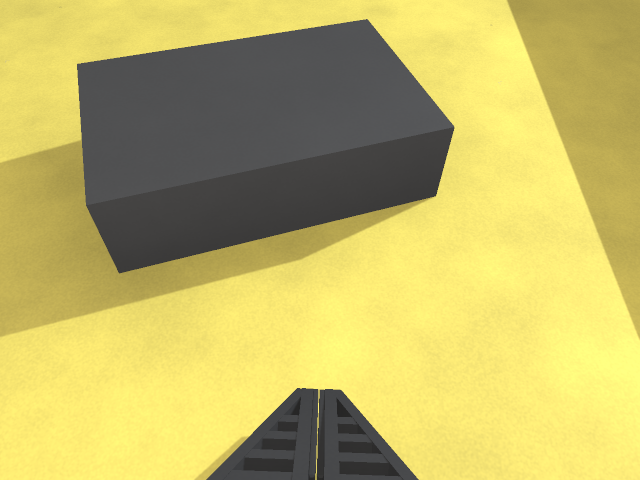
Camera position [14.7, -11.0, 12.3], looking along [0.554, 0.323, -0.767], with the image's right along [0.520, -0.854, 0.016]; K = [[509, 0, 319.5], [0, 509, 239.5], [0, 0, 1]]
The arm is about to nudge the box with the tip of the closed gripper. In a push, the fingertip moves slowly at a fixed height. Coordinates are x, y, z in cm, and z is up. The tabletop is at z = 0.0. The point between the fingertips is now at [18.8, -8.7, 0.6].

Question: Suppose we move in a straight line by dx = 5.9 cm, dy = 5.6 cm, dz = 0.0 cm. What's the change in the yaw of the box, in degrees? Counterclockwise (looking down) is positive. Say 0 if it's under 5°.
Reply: 0

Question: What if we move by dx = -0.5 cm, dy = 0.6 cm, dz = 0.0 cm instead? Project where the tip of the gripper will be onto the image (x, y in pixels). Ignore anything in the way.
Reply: [283, 407]

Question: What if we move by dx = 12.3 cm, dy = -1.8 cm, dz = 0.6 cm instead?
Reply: [544, 131]
